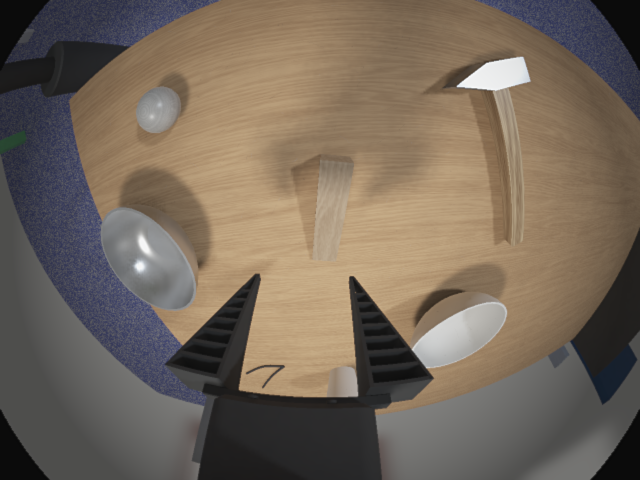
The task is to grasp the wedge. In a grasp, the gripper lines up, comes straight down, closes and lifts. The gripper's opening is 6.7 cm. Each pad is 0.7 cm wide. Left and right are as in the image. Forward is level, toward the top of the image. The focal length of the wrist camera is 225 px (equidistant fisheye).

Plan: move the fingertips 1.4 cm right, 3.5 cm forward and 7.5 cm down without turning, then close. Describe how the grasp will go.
It's held firmly, and lifts cleanly.

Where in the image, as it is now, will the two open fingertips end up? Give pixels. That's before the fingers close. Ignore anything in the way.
(287, 196) and (357, 198)

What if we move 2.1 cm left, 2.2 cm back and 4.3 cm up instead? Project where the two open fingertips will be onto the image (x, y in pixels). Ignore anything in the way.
(226, 337) and (320, 344)

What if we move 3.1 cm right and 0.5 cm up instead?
(299, 282) and (389, 282)

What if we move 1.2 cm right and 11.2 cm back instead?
(290, 352) and (350, 353)

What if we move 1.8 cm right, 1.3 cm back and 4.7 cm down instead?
(291, 254) and (361, 255)
